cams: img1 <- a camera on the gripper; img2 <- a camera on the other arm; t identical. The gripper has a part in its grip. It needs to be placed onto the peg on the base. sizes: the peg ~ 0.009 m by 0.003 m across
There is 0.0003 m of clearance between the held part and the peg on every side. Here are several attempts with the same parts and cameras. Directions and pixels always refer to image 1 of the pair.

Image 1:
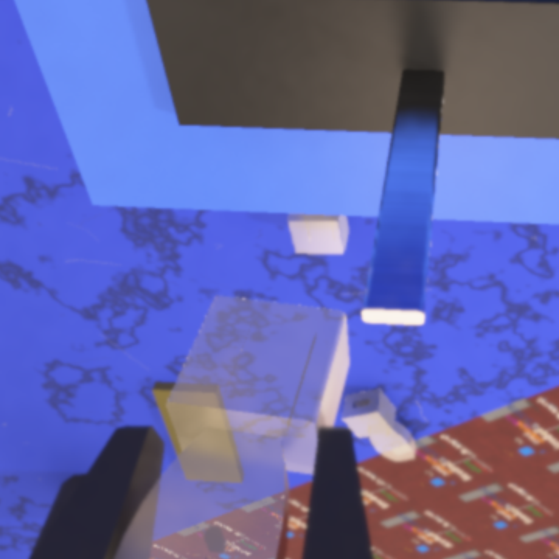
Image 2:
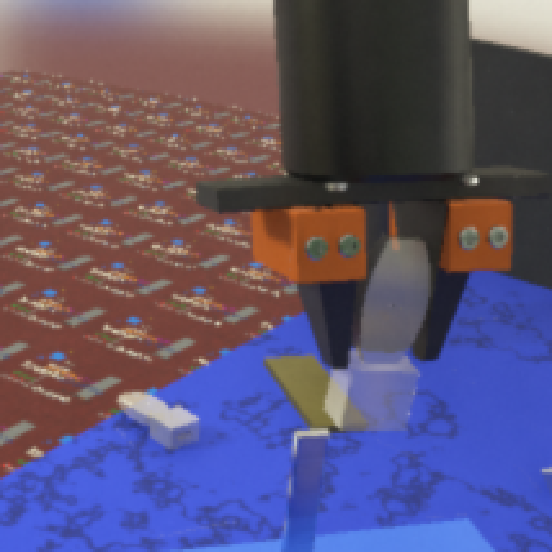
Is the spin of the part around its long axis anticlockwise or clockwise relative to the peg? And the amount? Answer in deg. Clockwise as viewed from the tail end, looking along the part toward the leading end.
clockwise, 1.6°

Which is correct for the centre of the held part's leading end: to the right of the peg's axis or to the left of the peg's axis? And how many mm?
left, 15 mm

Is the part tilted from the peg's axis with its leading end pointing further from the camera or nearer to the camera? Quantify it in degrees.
nearer, 0.9°

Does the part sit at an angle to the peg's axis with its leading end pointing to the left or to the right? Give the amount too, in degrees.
right, 4.2°

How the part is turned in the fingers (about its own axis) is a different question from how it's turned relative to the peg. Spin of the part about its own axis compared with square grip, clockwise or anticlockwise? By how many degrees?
0.0°

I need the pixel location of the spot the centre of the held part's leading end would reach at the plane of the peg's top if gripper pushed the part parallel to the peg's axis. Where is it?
(285, 325)

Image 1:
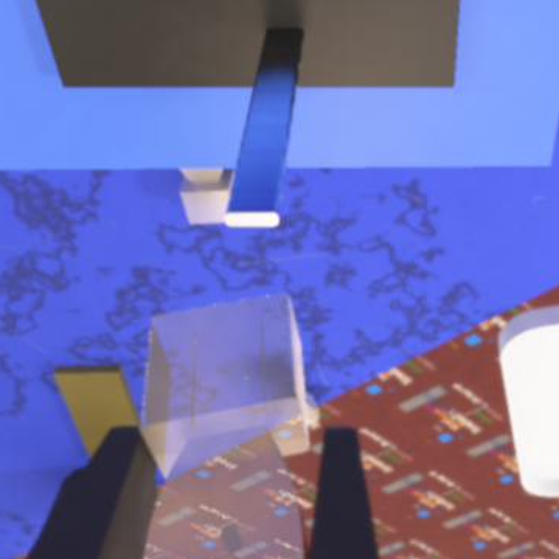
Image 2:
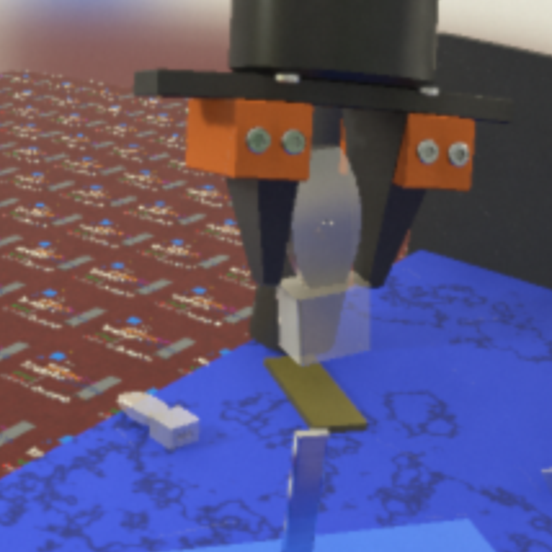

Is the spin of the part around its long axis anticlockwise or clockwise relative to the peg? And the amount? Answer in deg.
anticlockwise, 3.9°

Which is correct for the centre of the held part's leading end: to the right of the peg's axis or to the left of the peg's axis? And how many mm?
0 mm

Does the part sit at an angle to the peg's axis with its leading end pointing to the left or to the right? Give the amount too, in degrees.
left, 8.1°

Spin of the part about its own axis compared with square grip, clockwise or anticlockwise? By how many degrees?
anticlockwise, 3.2°

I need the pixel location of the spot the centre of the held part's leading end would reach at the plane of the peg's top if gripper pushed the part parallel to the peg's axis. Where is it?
(251, 211)

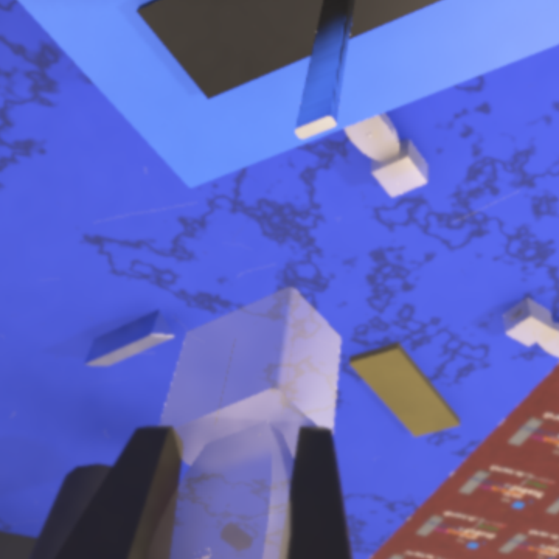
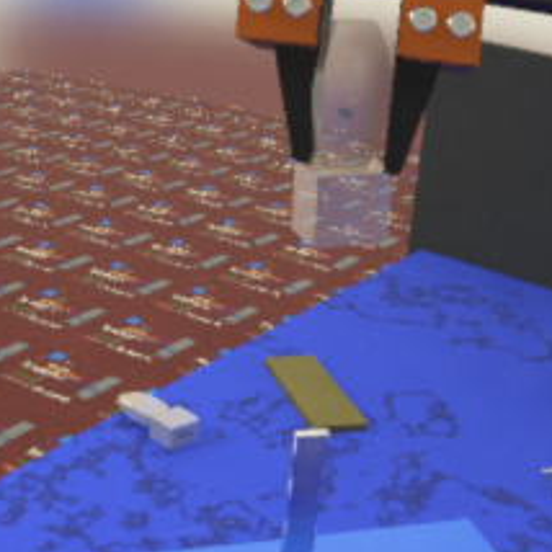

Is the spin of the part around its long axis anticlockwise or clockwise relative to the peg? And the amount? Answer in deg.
anticlockwise, 3.7°

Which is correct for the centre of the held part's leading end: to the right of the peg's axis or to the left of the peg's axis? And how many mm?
left, 2 mm

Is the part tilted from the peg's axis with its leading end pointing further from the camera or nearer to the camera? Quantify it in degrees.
further, 4.4°

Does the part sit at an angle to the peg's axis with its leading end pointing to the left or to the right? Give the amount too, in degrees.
left, 0.4°

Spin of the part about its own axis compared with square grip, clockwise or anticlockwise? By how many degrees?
anticlockwise, 30.7°

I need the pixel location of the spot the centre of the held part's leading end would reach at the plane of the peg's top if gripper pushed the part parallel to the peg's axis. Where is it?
(309, 112)

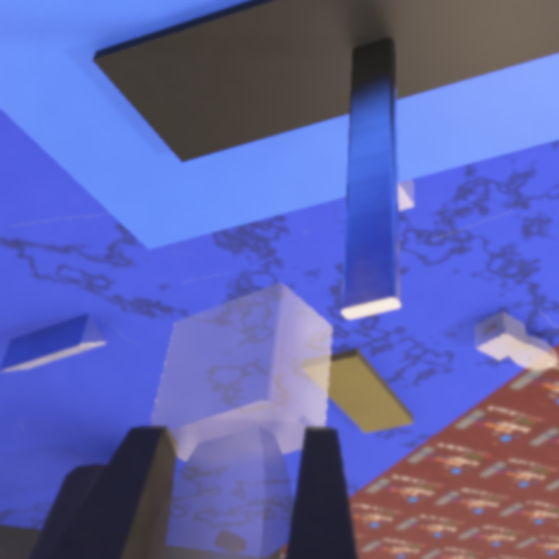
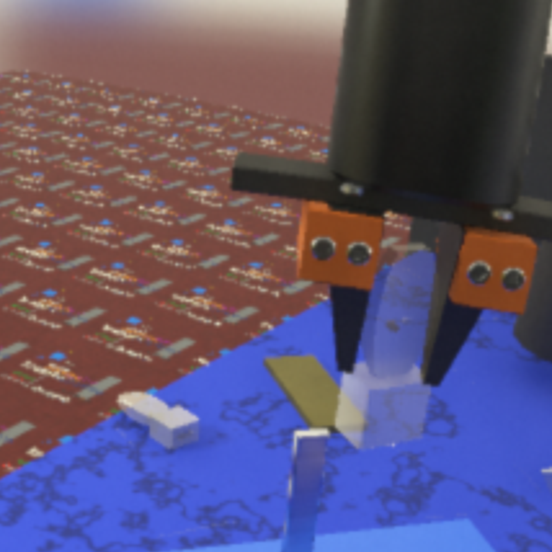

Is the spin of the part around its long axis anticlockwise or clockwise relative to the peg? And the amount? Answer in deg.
anticlockwise, 8.9°

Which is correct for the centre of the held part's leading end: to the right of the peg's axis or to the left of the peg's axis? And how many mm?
left, 17 mm

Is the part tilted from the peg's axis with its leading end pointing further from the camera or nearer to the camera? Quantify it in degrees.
further, 1.9°

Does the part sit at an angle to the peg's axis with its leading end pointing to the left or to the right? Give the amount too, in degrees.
right, 1.1°

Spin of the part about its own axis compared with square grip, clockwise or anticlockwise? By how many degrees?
anticlockwise, 29.6°

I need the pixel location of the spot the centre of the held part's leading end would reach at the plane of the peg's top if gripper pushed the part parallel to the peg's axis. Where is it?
(256, 309)

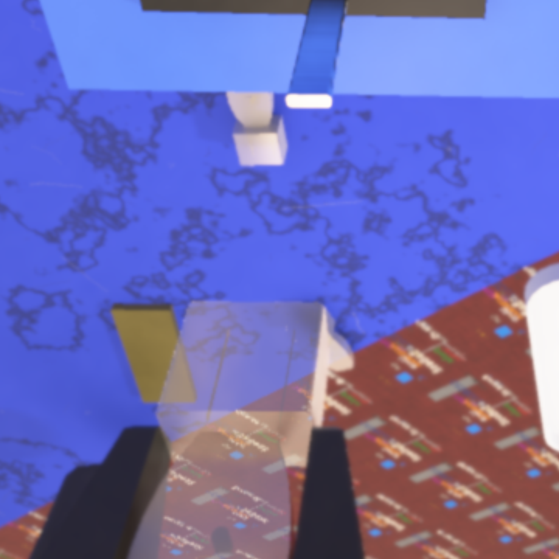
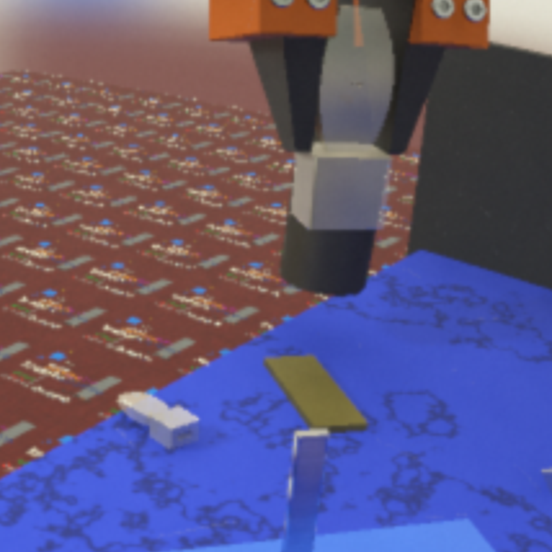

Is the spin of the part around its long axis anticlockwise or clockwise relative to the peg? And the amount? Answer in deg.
0.0°

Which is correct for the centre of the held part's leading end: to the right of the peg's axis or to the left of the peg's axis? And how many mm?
0 mm

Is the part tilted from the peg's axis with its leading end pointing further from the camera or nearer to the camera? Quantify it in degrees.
0.0°

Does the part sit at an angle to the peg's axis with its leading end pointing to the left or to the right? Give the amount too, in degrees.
0.0°

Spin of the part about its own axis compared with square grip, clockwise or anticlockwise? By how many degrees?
0.0°

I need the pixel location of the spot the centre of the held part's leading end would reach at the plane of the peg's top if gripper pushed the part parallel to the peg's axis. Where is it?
(308, 101)
